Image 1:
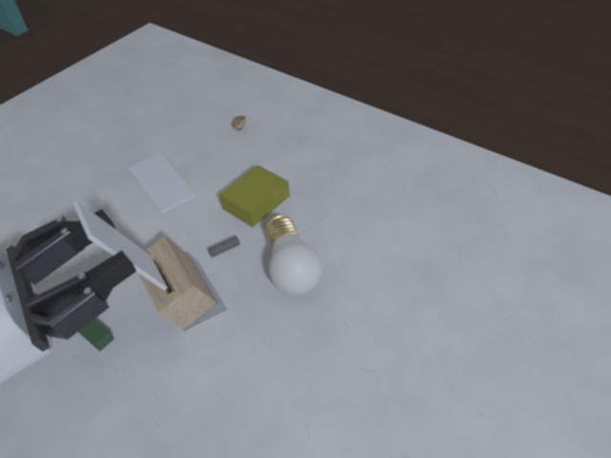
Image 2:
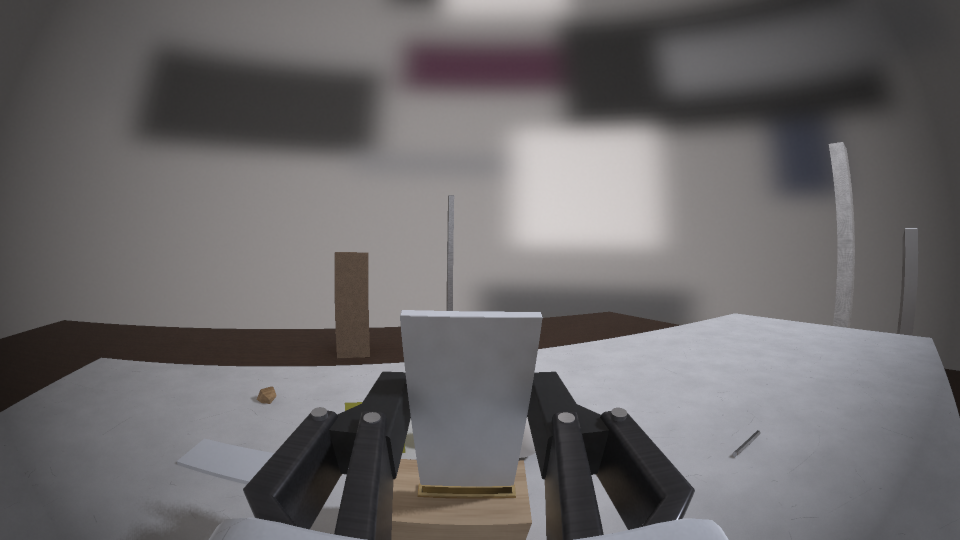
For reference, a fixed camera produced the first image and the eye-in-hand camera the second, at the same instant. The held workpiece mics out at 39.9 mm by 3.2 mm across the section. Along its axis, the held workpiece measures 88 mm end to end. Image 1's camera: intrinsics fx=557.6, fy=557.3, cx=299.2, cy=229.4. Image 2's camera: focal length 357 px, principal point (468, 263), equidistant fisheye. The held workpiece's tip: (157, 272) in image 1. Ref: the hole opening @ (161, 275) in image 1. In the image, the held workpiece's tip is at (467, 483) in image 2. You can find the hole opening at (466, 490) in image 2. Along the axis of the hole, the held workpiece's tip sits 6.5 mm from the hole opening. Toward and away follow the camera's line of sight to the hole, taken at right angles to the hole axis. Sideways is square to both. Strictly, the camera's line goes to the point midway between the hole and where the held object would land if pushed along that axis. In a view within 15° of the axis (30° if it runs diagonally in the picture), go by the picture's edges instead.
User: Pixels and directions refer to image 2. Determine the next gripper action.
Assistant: It's lined up and straight, so guide it straight in.
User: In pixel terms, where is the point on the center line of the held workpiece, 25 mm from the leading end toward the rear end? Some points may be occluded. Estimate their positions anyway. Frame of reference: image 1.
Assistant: (138, 258)
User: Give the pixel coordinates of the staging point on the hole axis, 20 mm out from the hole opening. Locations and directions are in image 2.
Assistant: (467, 467)
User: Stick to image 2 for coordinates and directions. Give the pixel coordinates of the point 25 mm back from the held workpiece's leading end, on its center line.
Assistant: (467, 450)
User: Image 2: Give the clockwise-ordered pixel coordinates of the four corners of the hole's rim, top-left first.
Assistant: (422, 486), (511, 486), (512, 493), (421, 492)
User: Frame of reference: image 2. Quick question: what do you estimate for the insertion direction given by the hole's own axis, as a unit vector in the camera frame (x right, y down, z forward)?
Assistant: [-0.01, 0.92, 0.40]
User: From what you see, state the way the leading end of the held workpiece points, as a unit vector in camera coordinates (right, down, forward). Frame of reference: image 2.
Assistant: [-0.02, 0.92, 0.39]
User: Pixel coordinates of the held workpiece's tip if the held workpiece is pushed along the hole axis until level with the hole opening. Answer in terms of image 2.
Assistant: (466, 490)
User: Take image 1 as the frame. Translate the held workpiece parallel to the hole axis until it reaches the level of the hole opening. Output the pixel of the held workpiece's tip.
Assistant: (161, 275)
